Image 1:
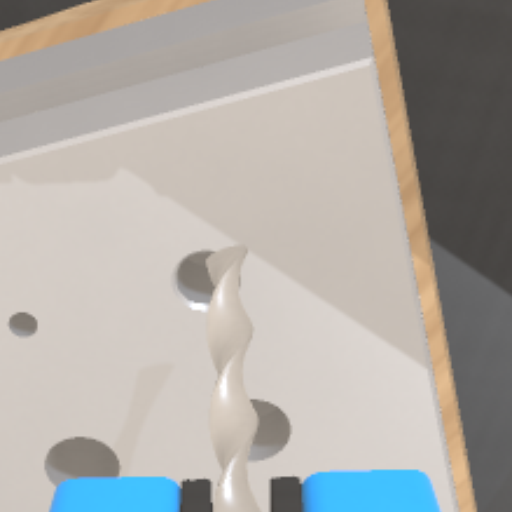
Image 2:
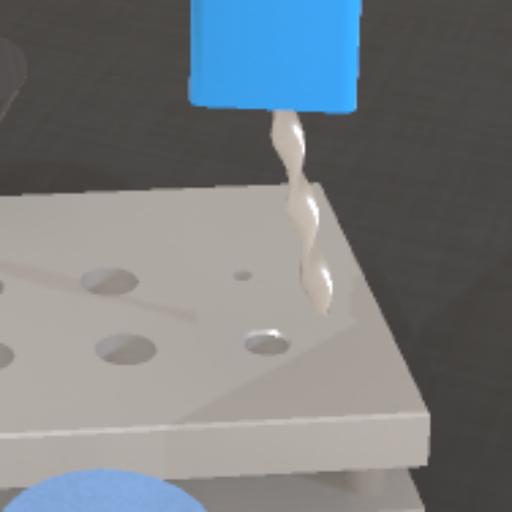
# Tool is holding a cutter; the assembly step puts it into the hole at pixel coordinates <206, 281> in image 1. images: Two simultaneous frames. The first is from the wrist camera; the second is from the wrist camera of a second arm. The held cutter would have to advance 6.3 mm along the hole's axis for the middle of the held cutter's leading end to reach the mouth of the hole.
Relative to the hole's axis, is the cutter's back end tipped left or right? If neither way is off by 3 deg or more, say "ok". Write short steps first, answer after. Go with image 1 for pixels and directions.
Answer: Leading end at (226, 255)
20 mm back along its center line: (234, 446)
If it were straight, that would be at (228, 405)
The difference has a component of 6.7 px right
At about 13.69 px/mm, that's 6.7 / 13.69 = 0.5 mm
Its back end leans asin(0.5 / 20) = 1° that way, so its leading end points left
Answer: ok

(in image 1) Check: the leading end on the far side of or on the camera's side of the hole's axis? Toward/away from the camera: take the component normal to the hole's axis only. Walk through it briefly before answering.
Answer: Image 1: leading end at (226, 255), hole at (206, 281)
Image 2: leading end at (320, 307), hole at (266, 342)
Let g be the gap along the axis, d the offset away from image 1's camera, and s the offset to the right in image 1
s ≈ 1.8 mm
In image 1 it looks -2.0 mm out along the axis: 0.54 g + 0.84 d - 0.01 s = -2.0
In image 2 it looks 4.5 mm out along the axis: 0.87 g + 0.02 d - 0.49 s = 4.5
Solving: g = 6.3 mm, d = -6.4 mm
Answer: camera's side

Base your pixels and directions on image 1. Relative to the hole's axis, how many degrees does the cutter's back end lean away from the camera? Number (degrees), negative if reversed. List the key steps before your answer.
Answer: If it were straight, the cutter would be seen about 32° from end-on
It's seen about 43° from end-on
Its back end leans 43 - 32 = 11° away from the camera, so its leading end points towards the camera
Answer: 11
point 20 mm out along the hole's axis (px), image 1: (205, 422)
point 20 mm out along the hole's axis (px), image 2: (271, 192)
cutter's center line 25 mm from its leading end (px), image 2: (284, 117)
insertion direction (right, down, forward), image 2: [0.00, 0.94, 0.33]
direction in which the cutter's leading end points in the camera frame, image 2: [0.21, 0.93, 0.32]
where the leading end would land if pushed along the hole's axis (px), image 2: (318, 354)
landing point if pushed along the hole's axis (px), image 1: (226, 215)

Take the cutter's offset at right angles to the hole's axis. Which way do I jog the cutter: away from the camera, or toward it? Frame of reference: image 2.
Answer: away
